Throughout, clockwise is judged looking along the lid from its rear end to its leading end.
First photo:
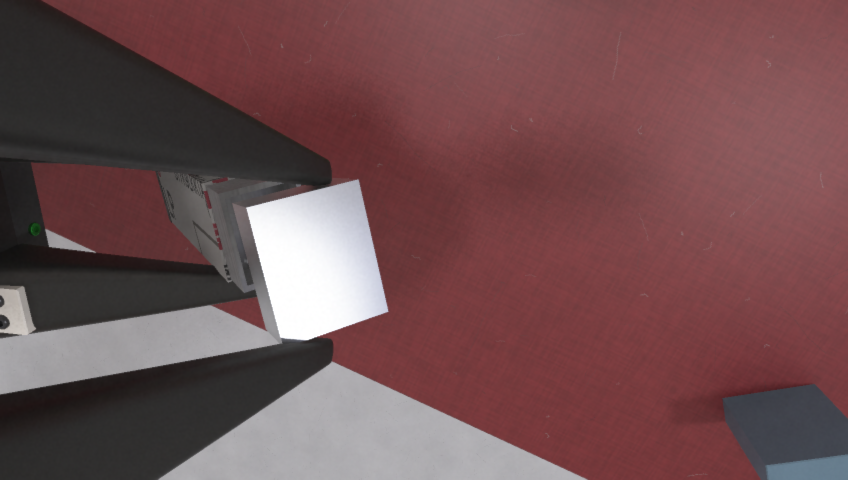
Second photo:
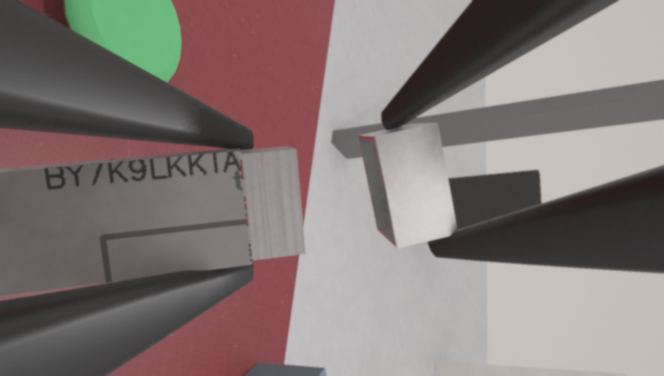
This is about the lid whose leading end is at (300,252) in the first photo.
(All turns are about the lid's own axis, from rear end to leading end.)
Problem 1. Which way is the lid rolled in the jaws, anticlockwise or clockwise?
anticlockwise
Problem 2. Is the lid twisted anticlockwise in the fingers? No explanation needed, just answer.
yes
